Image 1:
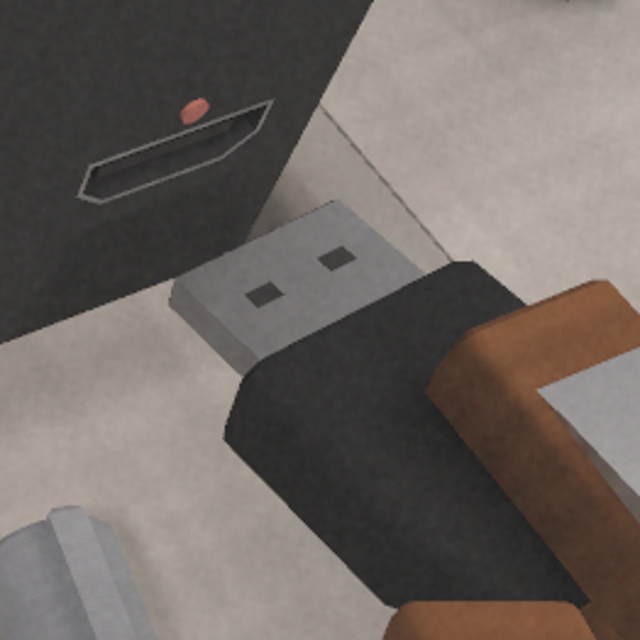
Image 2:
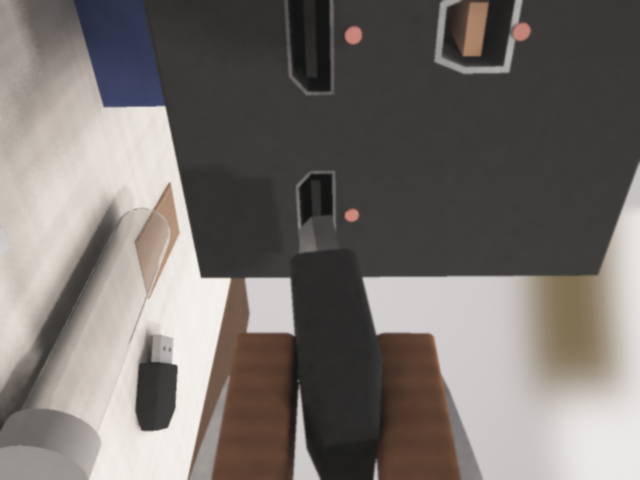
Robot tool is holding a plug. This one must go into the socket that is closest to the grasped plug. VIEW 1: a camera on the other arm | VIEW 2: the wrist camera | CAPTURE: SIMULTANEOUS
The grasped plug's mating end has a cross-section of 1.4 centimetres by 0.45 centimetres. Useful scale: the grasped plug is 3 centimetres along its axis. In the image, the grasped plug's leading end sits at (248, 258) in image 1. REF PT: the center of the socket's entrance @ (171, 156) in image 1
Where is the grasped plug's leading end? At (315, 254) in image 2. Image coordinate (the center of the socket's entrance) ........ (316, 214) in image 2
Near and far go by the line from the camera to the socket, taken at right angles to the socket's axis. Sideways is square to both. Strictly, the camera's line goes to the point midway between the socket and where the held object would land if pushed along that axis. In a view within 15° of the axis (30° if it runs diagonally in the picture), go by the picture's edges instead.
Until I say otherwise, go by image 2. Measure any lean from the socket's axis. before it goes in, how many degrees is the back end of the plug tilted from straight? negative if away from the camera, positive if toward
-5°
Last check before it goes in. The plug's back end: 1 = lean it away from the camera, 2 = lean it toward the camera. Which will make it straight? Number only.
2
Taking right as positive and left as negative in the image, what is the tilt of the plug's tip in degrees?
-8°
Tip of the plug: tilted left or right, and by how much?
Left by 8°
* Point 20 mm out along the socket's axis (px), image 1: (342, 378)
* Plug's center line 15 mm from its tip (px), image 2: (330, 342)
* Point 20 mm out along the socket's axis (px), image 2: (312, 308)
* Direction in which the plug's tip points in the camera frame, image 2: [-0.12, -0.68, 0.73]
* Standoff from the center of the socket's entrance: 10 mm
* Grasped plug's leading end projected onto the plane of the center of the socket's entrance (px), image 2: (317, 214)
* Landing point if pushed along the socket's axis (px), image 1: (170, 156)
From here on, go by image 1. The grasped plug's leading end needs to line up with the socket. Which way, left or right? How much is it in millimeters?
0 mm
